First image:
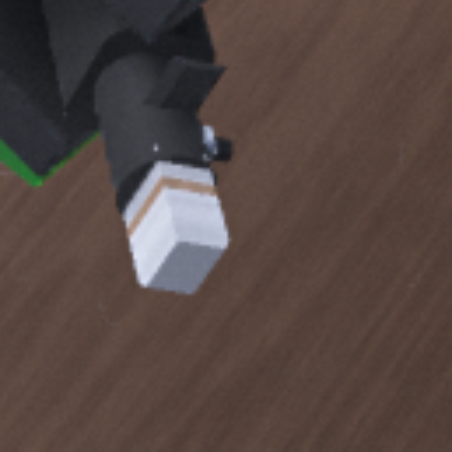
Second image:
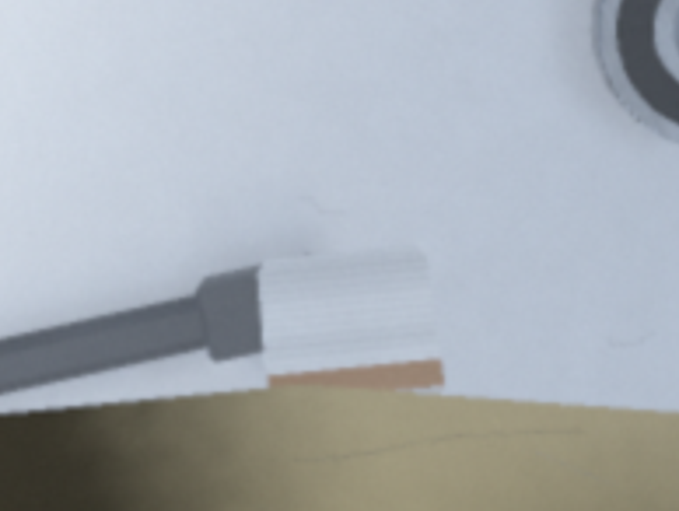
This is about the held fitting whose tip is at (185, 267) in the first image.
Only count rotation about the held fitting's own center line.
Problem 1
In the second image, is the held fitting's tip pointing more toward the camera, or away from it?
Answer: away
